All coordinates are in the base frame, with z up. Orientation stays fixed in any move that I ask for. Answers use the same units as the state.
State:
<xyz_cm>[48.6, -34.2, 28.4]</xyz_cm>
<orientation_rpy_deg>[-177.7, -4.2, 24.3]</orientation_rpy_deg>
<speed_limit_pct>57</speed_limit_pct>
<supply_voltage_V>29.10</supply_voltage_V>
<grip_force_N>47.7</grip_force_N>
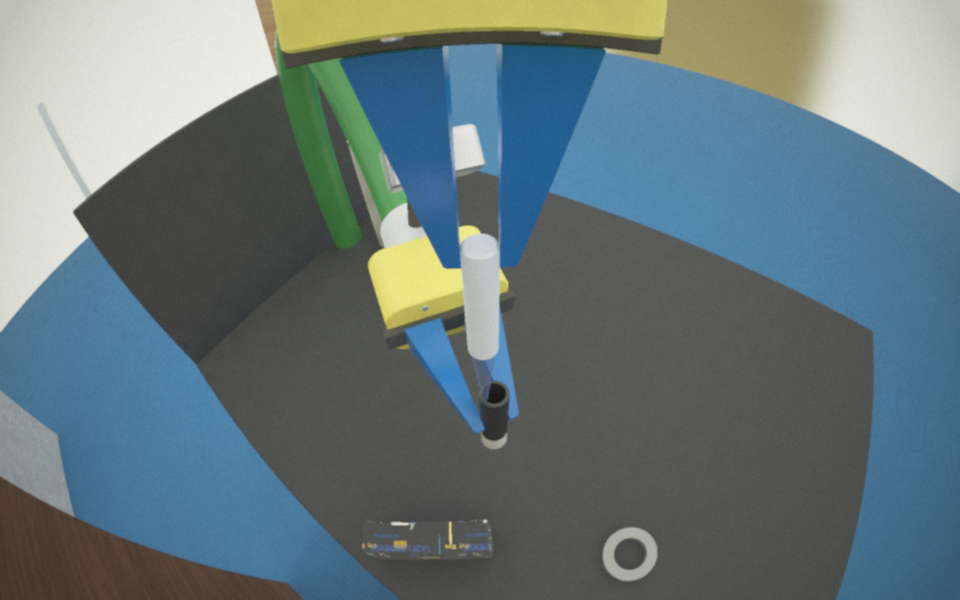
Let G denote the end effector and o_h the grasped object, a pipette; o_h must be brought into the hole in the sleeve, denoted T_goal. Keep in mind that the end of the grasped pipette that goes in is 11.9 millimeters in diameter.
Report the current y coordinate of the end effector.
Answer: -34.2
